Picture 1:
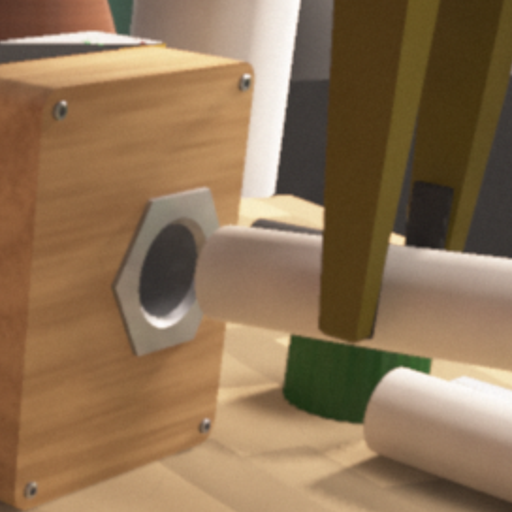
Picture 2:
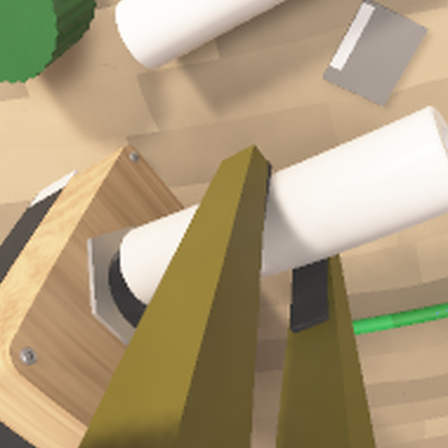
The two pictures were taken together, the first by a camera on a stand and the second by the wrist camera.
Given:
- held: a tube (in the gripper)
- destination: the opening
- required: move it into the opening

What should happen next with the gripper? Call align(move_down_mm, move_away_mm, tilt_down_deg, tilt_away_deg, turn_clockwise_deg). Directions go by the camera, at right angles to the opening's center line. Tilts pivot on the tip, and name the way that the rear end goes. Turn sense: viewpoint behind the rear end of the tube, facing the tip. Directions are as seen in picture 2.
align(5.7, 4.7, -4, 5, 0)
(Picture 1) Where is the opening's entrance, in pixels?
(173, 272)
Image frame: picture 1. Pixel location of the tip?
(224, 273)
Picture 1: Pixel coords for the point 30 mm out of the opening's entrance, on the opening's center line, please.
(269, 299)
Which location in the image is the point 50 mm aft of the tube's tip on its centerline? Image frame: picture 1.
(394, 298)
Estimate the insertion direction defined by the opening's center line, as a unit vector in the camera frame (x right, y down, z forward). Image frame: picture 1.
[-0.68, -0.28, 0.67]
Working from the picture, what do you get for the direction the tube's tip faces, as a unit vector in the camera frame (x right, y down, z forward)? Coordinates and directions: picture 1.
[-0.67, -0.19, 0.72]
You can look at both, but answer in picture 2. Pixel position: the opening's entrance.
(141, 290)
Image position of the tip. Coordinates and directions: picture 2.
(150, 267)
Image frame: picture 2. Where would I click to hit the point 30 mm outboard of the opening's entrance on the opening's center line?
(214, 260)
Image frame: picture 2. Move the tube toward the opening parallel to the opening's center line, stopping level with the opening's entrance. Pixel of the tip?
(125, 277)
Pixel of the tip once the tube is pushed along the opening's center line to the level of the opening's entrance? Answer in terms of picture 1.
(191, 264)
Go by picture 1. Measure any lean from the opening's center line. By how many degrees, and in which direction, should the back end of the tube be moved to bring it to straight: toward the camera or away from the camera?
3°, away from the camera
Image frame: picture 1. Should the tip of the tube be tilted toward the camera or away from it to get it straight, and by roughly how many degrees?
Toward the camera, 3°
